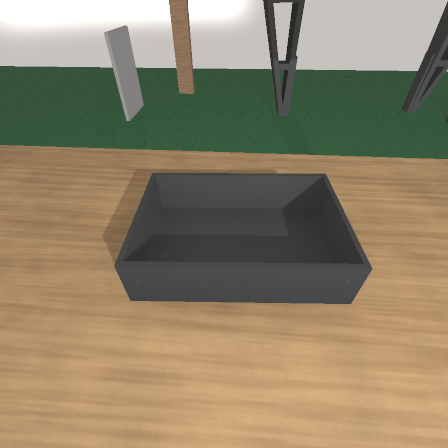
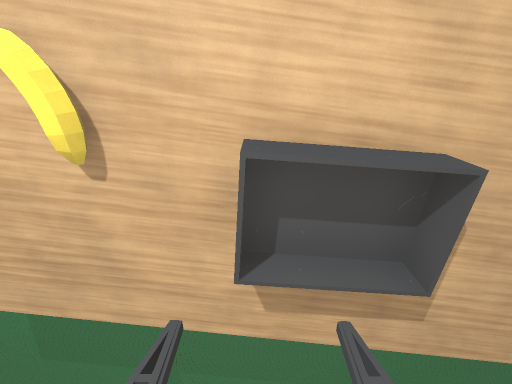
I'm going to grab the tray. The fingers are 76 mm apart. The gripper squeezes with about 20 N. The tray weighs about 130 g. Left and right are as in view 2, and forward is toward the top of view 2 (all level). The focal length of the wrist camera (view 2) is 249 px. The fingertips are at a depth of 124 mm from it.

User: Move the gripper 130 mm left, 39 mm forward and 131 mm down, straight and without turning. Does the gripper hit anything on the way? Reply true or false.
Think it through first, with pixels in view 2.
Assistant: Path of the gripper's tip: [259, 325] to [118, 168]
Height above the table: 117 mm to -13 mm
After 169 mm, a finger hits the table at [172, 180].
Answer: true
